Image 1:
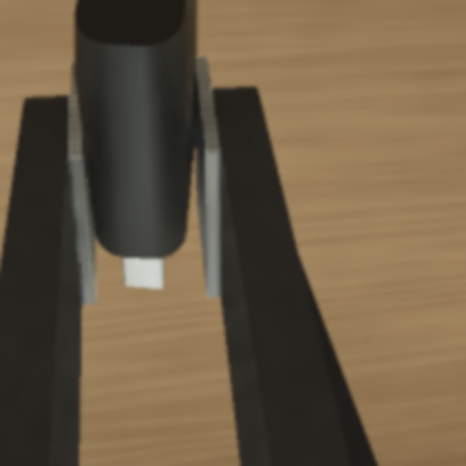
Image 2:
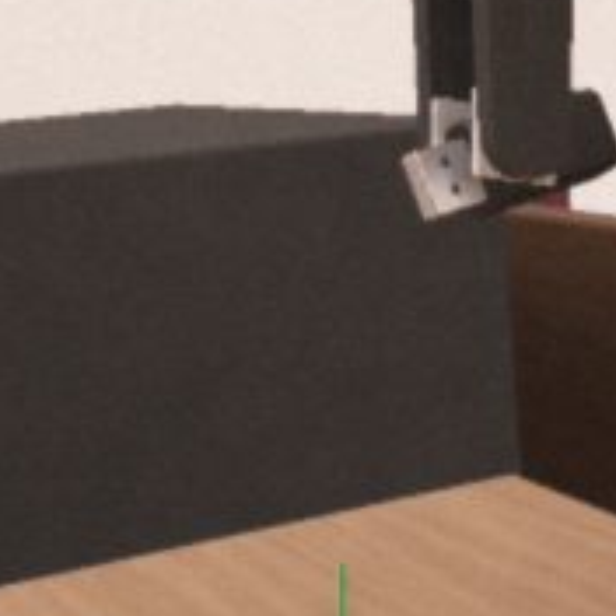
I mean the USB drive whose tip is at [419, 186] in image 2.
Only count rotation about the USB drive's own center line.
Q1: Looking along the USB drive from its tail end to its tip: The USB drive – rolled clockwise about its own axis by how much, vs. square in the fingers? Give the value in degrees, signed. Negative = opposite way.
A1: 8

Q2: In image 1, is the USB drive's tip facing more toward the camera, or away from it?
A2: away

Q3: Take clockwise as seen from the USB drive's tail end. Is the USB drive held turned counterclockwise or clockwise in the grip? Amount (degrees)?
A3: 8 deg clockwise

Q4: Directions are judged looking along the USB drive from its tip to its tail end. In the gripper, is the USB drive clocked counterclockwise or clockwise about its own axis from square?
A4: counterclockwise
